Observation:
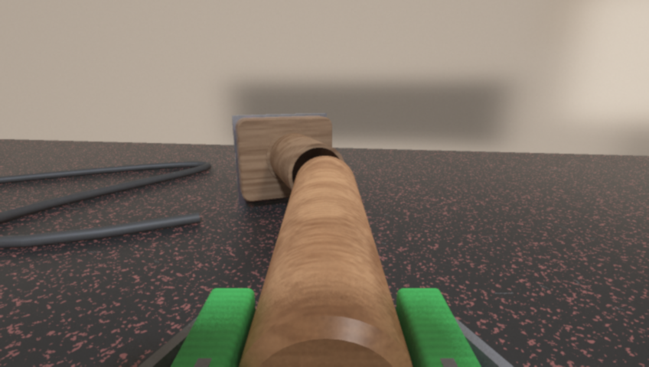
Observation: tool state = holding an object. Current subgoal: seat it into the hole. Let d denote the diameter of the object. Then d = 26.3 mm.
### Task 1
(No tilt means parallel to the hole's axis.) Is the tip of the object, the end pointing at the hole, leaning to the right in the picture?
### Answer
Yes

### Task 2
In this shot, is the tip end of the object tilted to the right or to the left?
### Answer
It's tilted to the right.

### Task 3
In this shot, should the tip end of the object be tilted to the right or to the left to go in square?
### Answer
It should be tilted to the left.

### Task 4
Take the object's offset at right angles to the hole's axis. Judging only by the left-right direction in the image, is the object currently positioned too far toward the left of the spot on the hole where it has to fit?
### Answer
Yes

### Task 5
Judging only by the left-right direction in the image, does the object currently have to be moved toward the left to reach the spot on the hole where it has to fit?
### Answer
No

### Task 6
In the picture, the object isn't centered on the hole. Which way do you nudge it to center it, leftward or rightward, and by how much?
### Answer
Rightward, 3 mm

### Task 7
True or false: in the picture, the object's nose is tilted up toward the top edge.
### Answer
True

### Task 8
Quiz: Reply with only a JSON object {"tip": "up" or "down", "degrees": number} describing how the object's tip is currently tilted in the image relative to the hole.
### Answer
{"tip": "up", "degrees": 2}

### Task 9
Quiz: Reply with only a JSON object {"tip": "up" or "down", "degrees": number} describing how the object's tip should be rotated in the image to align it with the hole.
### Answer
{"tip": "down", "degrees": 2}
